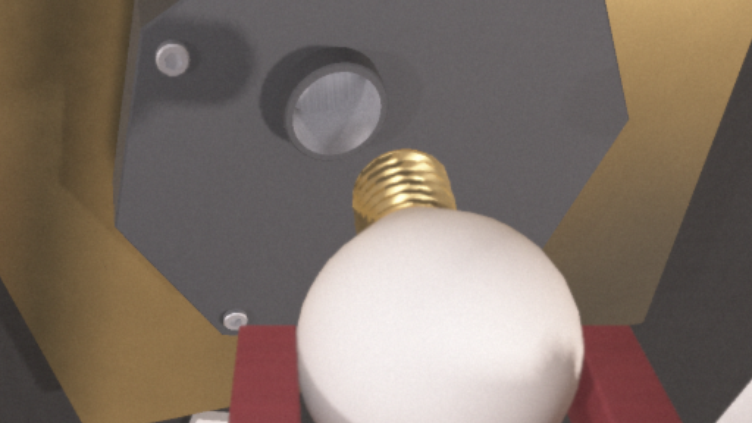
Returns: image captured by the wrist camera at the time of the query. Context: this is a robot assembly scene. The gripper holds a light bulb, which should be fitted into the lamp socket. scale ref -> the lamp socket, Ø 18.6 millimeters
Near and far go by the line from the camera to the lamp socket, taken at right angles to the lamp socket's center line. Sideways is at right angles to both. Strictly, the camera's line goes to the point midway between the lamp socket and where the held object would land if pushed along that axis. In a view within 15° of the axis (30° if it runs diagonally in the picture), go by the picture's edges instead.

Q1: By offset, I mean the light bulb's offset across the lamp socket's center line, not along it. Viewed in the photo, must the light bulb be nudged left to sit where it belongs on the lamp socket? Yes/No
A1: Yes

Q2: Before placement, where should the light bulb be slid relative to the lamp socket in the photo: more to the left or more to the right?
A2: It should be slid more to the left.

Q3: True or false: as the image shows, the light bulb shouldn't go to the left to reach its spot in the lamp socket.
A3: False

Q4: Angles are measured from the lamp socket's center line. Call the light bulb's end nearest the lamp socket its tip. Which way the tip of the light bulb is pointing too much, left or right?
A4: It points too much to the right.

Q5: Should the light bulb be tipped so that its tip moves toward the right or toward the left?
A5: Its tip should move toward the left.

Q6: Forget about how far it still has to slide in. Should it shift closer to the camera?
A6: No

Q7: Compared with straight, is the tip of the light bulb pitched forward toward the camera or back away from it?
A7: The tip is pitched back away from the camera.

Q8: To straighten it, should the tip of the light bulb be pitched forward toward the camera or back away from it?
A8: The tip should be pitched forward toward the camera.
